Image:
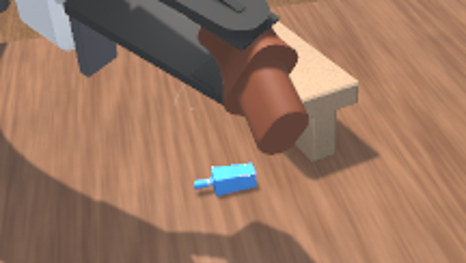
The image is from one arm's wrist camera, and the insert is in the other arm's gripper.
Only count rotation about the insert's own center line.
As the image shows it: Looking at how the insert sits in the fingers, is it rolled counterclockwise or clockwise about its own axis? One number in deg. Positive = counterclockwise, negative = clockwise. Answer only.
-29
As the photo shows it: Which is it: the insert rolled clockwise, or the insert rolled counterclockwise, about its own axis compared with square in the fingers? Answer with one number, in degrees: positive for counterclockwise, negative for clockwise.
-29
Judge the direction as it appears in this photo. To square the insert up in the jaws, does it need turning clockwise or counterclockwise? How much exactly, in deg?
Counterclockwise, 29°
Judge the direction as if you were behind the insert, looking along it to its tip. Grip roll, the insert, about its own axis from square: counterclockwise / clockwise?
Counterclockwise
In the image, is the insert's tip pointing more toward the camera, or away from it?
Toward
